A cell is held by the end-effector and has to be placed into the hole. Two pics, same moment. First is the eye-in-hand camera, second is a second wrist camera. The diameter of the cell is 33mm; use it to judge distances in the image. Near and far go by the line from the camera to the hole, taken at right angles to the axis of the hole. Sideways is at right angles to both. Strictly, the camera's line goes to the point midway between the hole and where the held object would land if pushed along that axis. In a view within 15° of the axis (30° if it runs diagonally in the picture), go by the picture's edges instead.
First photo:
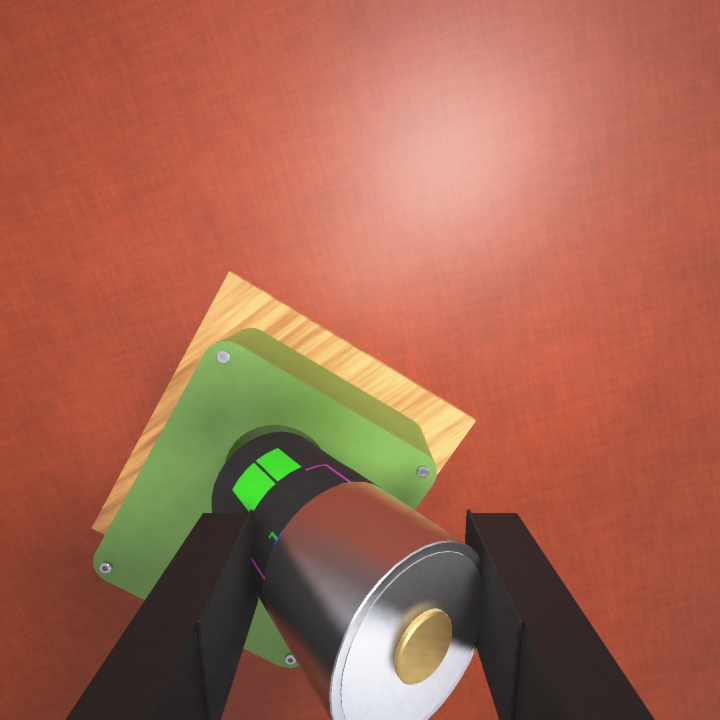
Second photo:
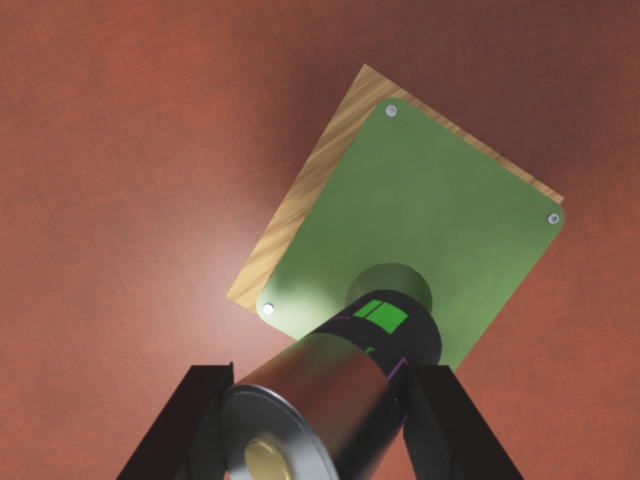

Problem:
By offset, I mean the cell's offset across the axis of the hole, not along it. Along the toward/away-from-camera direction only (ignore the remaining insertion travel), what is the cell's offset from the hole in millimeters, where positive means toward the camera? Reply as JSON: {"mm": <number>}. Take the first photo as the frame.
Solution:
{"mm": 4.9}

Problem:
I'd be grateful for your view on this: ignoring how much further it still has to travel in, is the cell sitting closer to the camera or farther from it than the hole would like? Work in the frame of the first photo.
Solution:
closer

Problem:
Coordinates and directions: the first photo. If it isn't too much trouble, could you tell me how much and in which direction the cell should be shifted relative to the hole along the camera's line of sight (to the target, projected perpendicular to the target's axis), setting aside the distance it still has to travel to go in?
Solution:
4.9 mm away from the camera

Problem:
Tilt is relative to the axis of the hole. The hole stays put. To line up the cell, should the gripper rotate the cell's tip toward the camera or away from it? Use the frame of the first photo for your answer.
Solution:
Rotate the tip 16.6° toward the camera.

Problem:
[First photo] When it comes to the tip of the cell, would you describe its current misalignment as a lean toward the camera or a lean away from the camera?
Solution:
Away

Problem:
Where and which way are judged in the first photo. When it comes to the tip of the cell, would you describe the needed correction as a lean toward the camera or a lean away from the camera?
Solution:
Toward

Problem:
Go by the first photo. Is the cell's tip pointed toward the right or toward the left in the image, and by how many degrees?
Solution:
Toward the left, 30.4°
